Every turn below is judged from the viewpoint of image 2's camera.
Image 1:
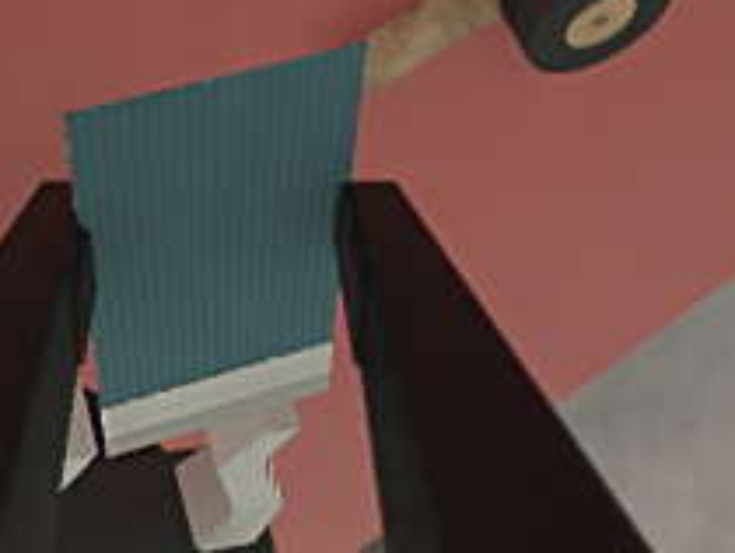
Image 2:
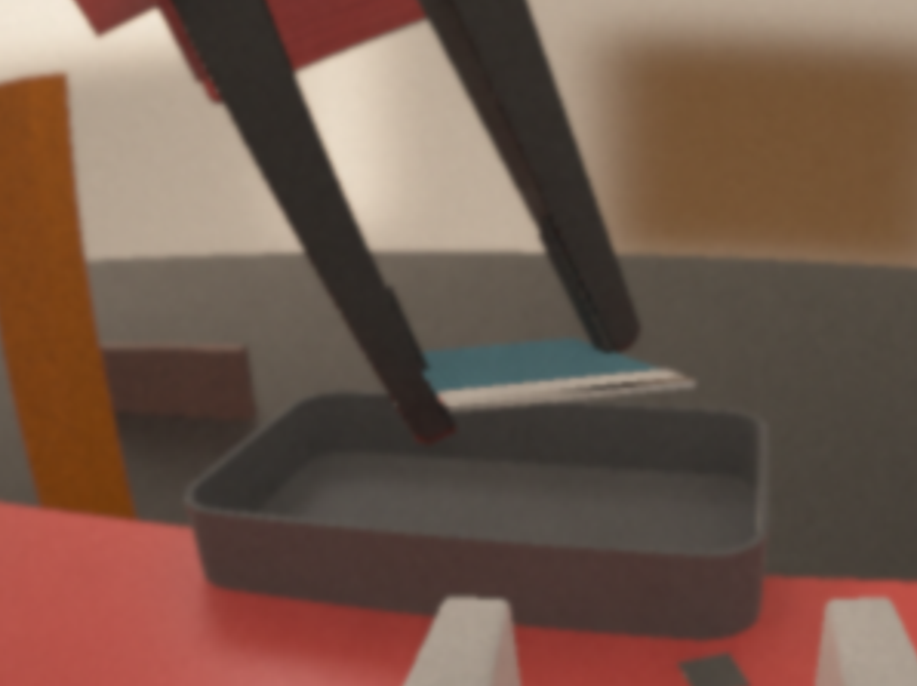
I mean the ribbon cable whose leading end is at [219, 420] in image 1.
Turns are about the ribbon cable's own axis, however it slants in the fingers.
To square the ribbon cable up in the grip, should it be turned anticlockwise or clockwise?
Anticlockwise

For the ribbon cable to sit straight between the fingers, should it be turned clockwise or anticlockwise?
Anticlockwise
